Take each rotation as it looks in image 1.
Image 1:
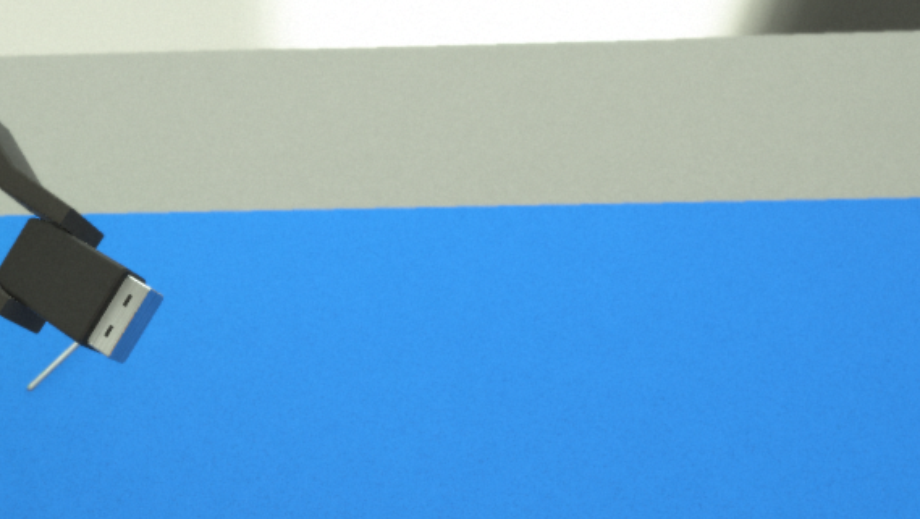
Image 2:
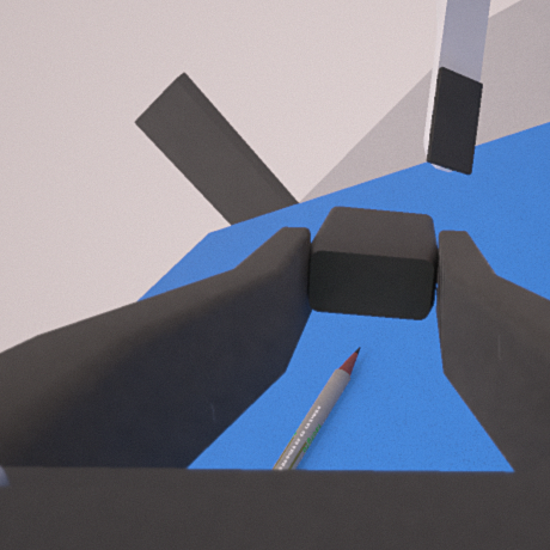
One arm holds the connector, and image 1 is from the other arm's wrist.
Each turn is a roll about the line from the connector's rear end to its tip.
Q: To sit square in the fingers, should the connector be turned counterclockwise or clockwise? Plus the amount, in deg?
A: 4 degrees clockwise
